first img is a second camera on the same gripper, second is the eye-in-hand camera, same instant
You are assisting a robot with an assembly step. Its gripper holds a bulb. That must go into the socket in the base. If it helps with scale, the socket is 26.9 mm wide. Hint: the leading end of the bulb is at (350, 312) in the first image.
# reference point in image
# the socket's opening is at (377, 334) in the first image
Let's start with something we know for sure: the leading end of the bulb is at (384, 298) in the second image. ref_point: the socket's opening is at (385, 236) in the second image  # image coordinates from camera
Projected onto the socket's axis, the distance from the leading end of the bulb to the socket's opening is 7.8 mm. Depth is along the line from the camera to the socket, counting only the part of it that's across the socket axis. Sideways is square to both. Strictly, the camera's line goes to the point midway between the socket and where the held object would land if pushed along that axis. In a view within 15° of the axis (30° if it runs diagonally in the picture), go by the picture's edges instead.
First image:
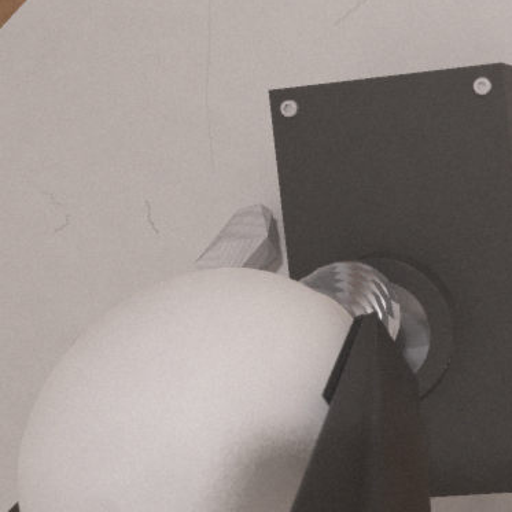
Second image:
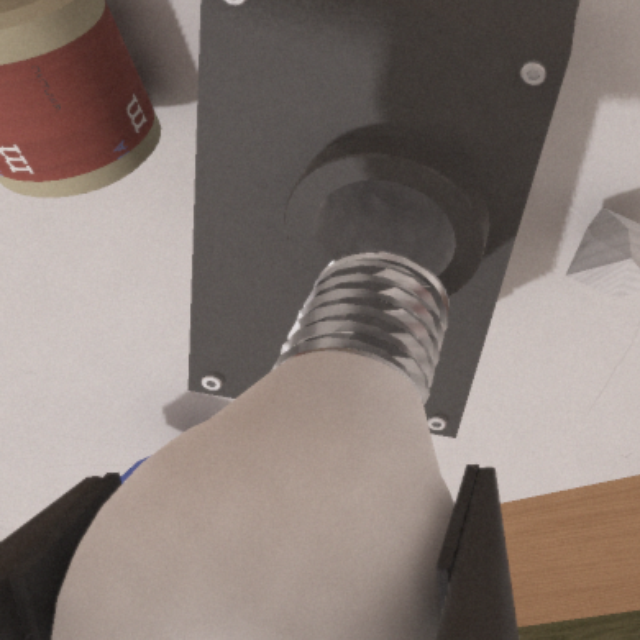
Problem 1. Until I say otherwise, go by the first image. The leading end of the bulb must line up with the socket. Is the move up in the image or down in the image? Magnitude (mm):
Down, 7.9 mm

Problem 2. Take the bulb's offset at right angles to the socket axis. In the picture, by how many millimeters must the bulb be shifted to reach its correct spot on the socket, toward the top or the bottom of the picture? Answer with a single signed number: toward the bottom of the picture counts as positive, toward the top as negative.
+7.9 mm

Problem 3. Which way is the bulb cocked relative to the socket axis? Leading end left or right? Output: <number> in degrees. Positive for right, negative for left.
0.0
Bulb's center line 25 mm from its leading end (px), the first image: (303, 352)
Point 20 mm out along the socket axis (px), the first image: (346, 366)
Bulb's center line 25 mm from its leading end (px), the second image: (345, 402)
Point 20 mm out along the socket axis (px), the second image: (356, 309)
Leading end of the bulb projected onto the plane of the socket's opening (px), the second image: (393, 271)
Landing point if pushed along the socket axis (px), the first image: (362, 302)

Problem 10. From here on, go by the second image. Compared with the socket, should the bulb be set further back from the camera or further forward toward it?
Further forward
